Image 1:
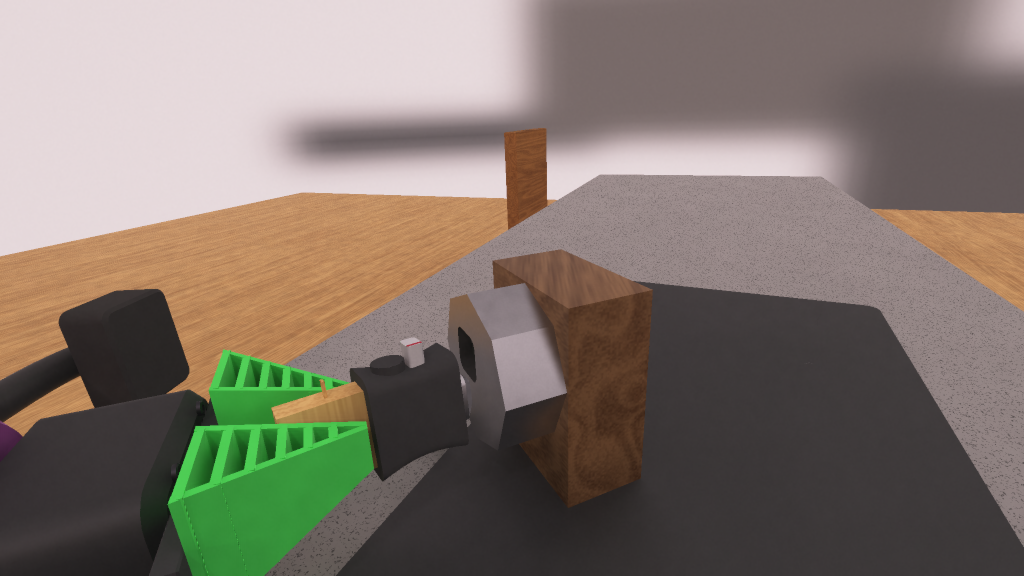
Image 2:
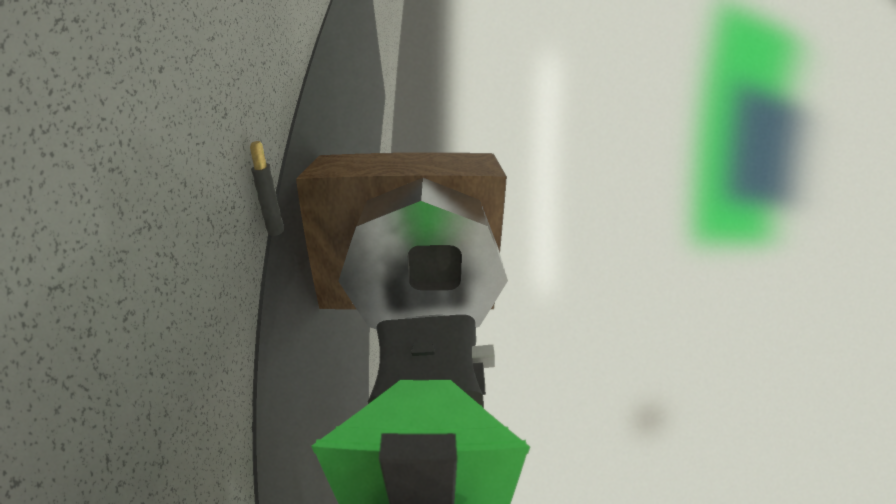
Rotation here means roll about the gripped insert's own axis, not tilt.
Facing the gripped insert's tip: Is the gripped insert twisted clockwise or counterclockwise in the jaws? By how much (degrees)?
clockwise, 6.4°
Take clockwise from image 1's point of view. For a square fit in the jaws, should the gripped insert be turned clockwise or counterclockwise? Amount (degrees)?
clockwise, 6.4°
